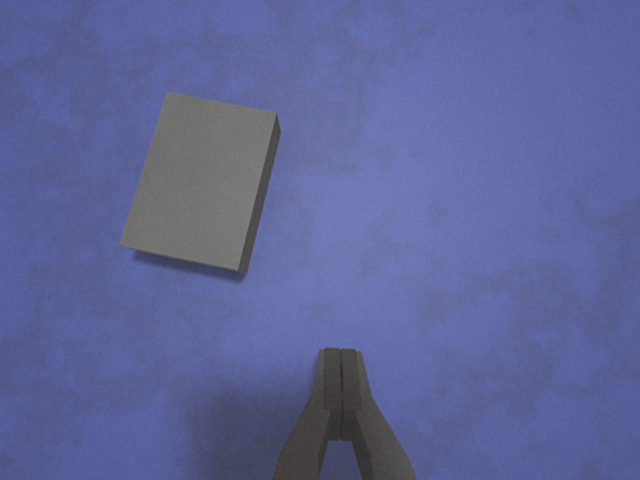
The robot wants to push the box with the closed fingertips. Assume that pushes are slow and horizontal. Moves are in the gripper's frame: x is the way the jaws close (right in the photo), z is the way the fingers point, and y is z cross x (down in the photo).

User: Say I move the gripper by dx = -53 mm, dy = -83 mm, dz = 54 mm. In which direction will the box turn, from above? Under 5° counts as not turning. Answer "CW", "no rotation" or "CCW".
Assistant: CCW

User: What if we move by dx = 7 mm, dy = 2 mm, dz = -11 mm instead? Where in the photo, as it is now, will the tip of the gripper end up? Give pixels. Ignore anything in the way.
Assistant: (356, 387)

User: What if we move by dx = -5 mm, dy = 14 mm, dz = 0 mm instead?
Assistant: (326, 386)
